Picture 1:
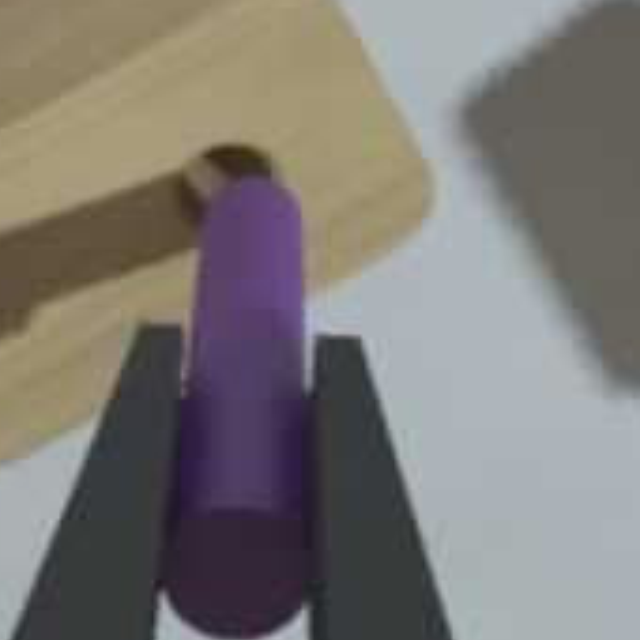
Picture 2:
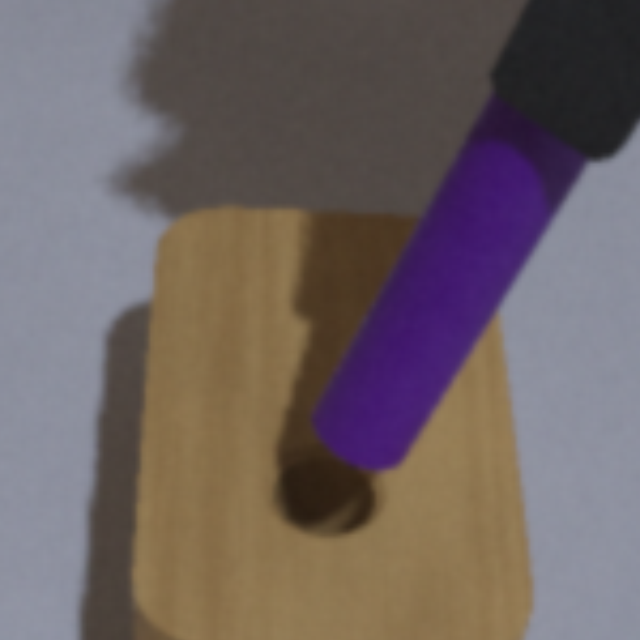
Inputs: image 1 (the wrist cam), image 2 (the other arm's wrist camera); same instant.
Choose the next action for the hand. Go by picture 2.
Tilt the held part's tail end 19° to the left and 8° nearer to the camera, pivoting on its leading end. Move the held part 0.33 cm to the left and 0.16 cm further from the camera. Then guide it straight in.

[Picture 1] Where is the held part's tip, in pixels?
(252, 223)

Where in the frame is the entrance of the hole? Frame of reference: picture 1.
(227, 190)

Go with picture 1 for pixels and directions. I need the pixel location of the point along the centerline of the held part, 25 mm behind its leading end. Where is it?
(249, 307)

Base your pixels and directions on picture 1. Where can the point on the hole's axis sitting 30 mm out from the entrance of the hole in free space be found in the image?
(284, 338)

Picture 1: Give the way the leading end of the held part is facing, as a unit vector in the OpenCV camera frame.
[-0.01, -0.26, 0.97]

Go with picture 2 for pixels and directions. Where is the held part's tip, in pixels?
(360, 432)

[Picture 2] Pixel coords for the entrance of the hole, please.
(325, 489)

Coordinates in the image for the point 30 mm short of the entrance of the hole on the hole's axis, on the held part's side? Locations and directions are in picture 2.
(345, 307)

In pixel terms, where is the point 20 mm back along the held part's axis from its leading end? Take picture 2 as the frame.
(436, 303)

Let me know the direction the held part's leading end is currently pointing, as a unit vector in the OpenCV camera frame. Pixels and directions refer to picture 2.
[-0.36, 0.64, 0.68]

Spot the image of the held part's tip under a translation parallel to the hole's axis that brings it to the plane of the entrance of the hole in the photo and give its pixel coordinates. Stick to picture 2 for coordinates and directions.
(350, 503)

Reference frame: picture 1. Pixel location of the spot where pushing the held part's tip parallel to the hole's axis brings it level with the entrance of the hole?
(230, 166)

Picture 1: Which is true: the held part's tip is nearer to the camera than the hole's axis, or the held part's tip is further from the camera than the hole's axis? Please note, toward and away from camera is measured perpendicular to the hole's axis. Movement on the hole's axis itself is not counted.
Nearer
